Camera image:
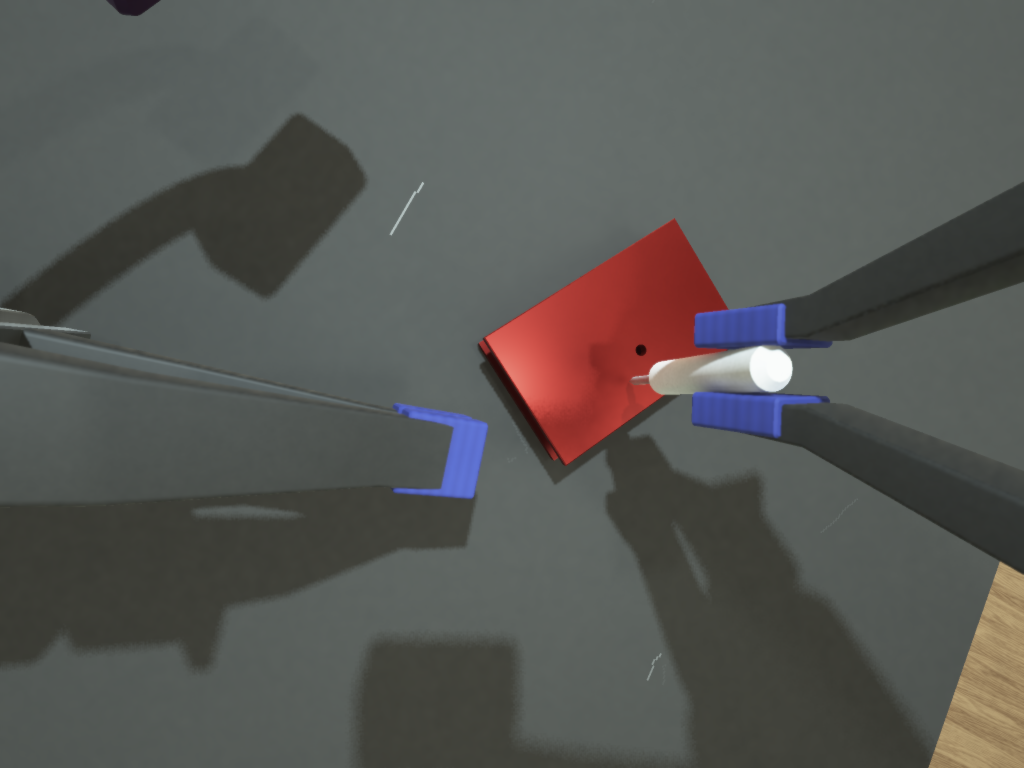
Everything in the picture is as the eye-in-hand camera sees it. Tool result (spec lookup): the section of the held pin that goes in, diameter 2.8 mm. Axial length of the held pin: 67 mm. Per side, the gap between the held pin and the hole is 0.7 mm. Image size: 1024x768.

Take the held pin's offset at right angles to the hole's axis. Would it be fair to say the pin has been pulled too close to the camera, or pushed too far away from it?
pulled
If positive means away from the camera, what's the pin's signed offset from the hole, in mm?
-6.7 mm
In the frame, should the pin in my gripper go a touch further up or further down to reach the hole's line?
up
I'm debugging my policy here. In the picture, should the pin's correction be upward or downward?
Upward
